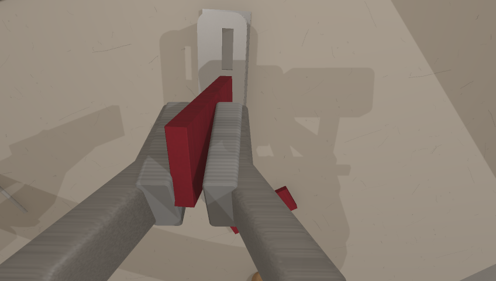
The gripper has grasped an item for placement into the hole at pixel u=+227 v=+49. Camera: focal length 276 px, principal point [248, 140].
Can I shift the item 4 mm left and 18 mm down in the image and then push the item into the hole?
No. That move goes the wrong way. Swing the item's back end 5° right, pivoting on its tip. Roll it 3° clockwise, as seen from its back end. Shift the item 4 mm left and 18 mm up in the image. Then push it straight in.
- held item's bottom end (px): [226, 100]
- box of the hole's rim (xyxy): [221, 28, 233, 70]
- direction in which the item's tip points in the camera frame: [0.11, -0.40, 0.91]
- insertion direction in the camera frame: [0.02, -0.40, 0.92]

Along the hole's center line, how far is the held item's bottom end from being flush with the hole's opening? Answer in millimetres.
Can't tell exactly from nearly end-on: about 51 to 70 mm. A look from the side would settle it.
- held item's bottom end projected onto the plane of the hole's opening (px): [234, 78]
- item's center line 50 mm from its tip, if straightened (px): [212, 144]
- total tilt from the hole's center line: 5°
